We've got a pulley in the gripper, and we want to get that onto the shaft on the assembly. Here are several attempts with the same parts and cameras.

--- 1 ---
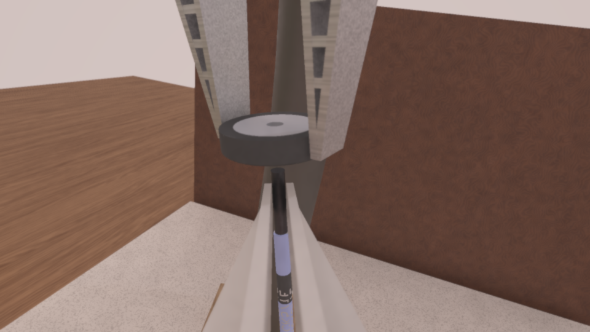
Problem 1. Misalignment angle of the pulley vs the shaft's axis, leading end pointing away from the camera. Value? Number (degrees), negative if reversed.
0.0

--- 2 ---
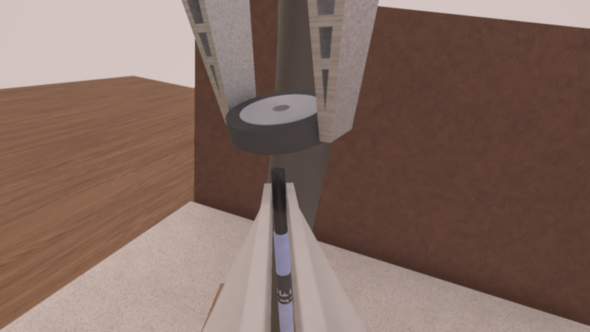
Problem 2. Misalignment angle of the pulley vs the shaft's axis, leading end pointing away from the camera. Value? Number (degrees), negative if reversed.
+7.1

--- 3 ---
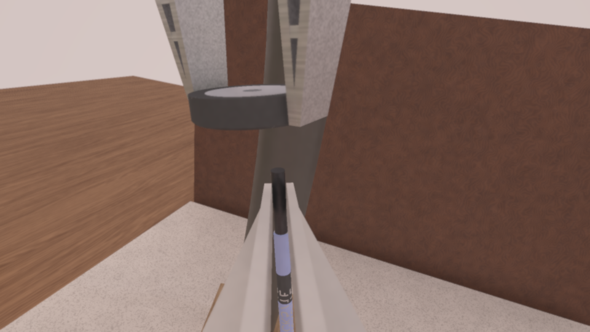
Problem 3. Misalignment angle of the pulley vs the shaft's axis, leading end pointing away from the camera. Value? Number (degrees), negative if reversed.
-2.6

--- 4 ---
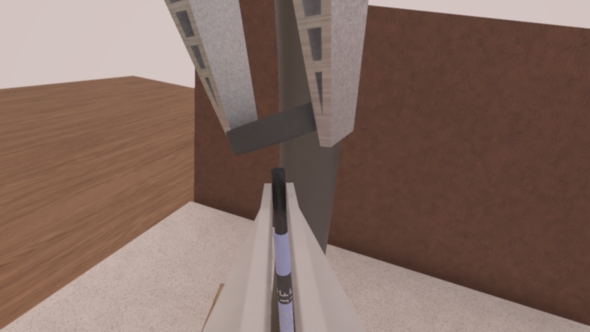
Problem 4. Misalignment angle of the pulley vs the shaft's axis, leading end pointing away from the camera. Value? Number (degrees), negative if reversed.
-14.7

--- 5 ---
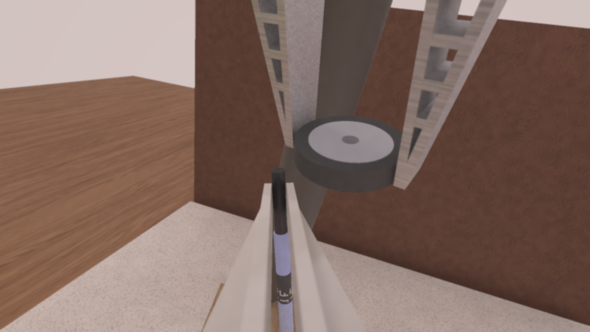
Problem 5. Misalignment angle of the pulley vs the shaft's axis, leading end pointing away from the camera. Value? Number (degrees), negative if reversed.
+11.6

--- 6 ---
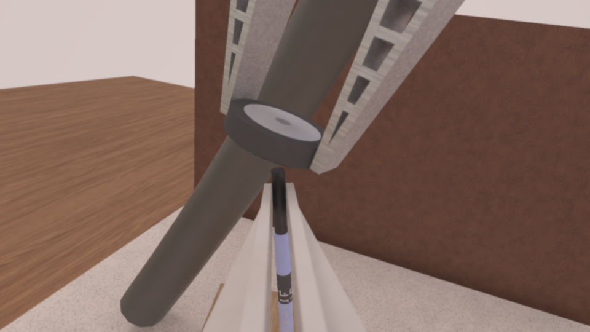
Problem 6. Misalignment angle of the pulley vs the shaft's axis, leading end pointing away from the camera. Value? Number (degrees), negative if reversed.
+3.7
